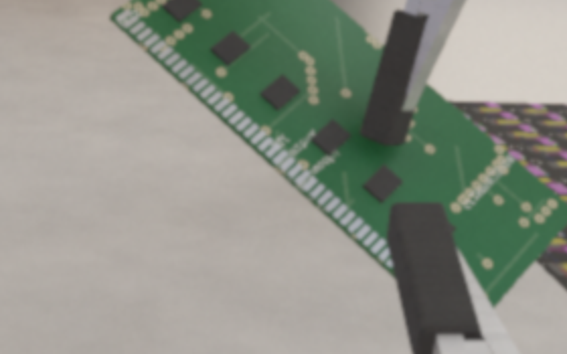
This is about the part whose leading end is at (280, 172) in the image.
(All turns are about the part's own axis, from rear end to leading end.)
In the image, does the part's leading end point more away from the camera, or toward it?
Toward

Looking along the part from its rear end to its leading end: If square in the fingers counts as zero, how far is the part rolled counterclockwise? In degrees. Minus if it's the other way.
29

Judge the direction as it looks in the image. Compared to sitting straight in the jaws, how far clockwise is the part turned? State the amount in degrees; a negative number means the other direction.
29

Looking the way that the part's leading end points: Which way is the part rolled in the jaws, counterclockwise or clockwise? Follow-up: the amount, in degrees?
Counterclockwise, 29°

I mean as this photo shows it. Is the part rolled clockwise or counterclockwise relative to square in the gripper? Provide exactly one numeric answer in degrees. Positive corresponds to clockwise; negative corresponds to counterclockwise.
29
